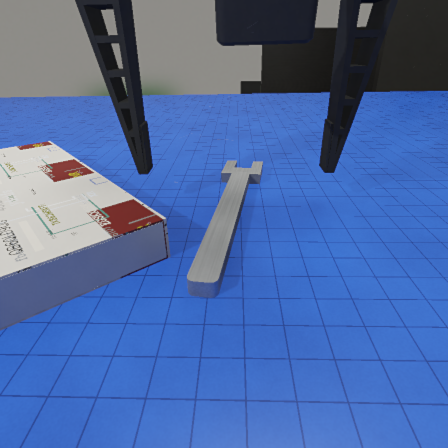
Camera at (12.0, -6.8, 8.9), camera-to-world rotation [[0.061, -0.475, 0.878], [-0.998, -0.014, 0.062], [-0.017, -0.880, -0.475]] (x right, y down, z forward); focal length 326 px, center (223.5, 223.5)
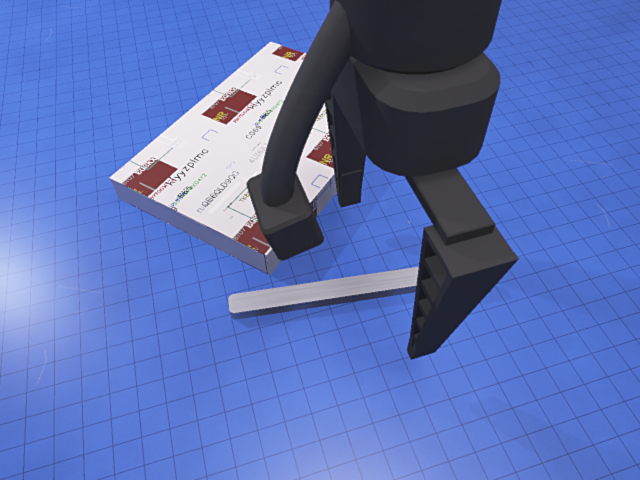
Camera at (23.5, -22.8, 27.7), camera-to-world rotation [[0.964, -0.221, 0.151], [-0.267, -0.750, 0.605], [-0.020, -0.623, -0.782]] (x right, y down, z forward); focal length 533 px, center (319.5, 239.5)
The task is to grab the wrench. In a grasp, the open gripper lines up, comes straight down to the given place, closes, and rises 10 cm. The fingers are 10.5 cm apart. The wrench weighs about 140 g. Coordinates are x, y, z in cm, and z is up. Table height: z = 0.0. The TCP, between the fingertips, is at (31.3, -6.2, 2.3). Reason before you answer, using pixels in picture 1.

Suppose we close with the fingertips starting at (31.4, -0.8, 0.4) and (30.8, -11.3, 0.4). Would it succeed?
Open fingertips: (153, 197) and (316, 203)
Their height above the table: 0.4 cm
Way in: clear.
The fingers overlap it by 0.4 cm from their tips.
Width at the pads: 1.3 cm
Once gripped, the pads press on it head-on.
Weight: about 140 g
Center of mass: (232, 201), 0.3 cm horizontally from the middle of where it's gripped
The pads can hold that.
Answer: Yes.
